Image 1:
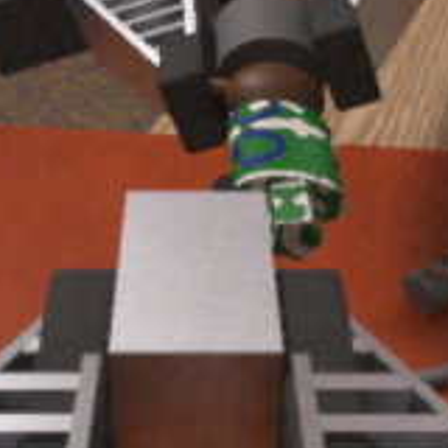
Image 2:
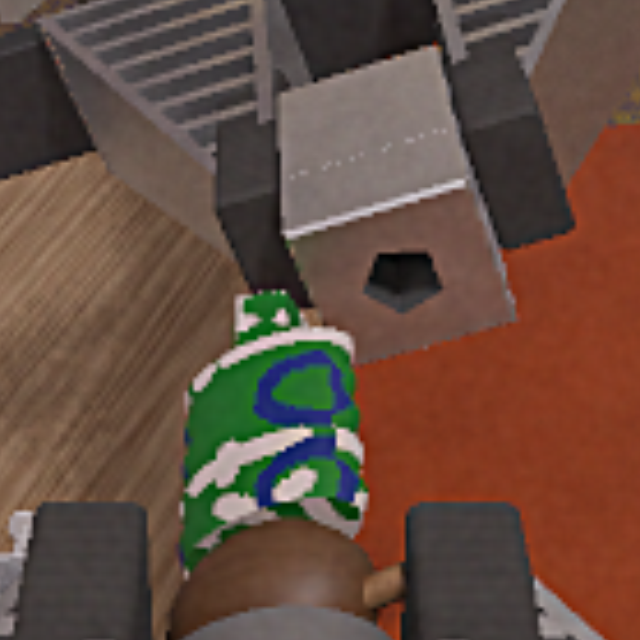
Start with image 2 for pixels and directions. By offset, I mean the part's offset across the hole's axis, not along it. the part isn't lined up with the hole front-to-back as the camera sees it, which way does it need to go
forward, toward the camera

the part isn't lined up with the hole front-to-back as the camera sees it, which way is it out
back, away from the camera

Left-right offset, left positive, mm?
12.1 mm

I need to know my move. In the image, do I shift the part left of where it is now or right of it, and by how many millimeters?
Right of it, 12.1 mm

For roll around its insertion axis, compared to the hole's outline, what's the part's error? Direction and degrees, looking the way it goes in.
Counterclockwise 9.1°

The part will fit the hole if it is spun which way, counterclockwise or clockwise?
clockwise

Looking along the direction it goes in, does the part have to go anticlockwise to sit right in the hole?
No
